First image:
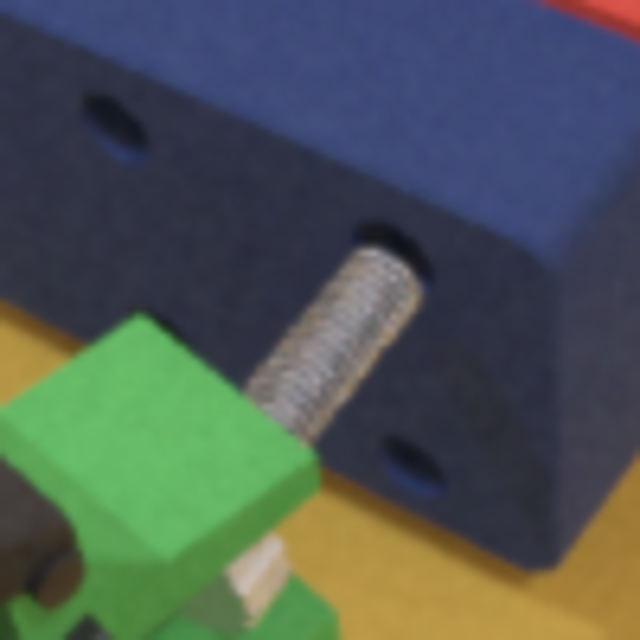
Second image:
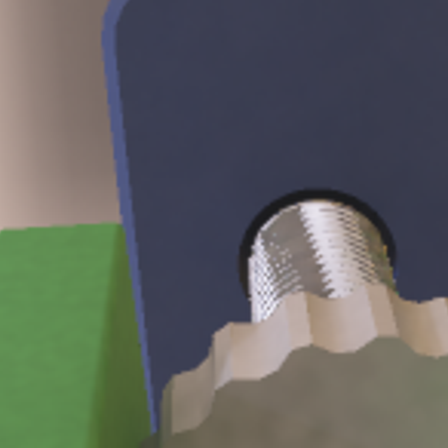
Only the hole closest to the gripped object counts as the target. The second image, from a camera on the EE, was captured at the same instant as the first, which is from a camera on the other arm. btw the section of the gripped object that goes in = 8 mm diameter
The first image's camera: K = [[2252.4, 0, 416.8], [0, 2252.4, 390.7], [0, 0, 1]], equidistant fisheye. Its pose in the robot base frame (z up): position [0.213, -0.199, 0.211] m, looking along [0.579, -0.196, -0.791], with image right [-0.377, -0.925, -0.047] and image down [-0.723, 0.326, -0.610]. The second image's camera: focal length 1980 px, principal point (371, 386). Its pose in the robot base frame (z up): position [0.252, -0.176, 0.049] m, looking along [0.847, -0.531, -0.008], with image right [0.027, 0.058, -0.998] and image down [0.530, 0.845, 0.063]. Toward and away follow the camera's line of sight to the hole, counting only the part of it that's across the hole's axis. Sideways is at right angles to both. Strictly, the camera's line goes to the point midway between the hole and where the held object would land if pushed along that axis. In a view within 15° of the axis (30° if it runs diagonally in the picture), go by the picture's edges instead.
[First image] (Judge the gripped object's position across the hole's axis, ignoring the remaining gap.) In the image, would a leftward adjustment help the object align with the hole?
Yes

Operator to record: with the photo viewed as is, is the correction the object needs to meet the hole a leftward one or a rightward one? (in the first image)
Leftward

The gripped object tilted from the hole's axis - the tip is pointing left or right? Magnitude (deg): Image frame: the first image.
2° left

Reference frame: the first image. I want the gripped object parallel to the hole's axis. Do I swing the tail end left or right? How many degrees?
2° left

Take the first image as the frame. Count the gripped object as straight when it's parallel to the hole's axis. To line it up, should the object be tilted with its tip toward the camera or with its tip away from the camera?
Tilt it 2° with its tip away from the camera.

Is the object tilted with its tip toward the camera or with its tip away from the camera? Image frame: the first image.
It's tilted 2° with its tip toward the camera.

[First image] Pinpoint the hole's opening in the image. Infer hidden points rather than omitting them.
(393, 257)

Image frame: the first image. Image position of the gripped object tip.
(387, 277)

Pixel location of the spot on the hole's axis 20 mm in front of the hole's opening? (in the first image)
(270, 400)

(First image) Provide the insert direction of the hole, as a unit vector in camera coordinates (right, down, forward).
[0.55, -0.68, 0.49]

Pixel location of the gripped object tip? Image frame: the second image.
(317, 263)

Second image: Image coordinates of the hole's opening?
(318, 264)

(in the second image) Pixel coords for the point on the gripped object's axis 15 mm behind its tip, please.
(334, 362)

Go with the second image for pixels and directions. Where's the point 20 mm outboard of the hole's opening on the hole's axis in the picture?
(321, 403)

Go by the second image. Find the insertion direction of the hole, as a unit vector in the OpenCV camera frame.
[-0.03, -0.40, 0.92]

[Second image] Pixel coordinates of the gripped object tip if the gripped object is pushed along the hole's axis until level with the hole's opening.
(317, 249)

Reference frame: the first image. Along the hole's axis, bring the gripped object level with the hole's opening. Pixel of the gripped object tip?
(401, 261)

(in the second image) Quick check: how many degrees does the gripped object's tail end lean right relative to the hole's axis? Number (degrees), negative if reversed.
3
